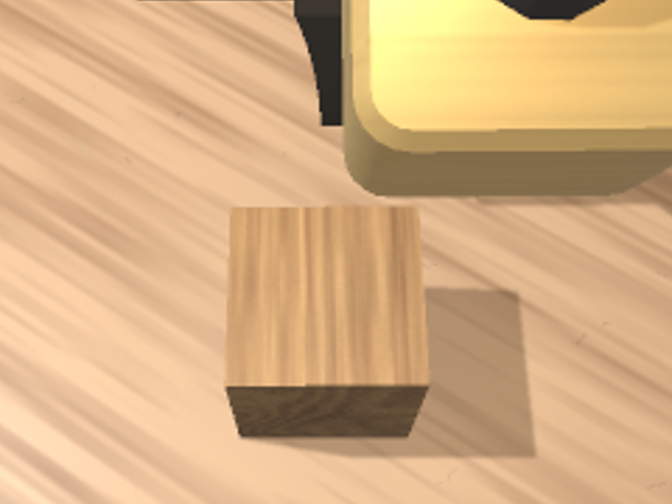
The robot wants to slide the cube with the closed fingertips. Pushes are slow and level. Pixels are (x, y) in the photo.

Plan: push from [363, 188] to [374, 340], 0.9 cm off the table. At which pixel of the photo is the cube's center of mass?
[324, 328]

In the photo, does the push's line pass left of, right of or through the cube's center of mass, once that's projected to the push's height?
Right of it

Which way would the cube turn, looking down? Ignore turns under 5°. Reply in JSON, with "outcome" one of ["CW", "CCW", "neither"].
{"outcome": "CW"}
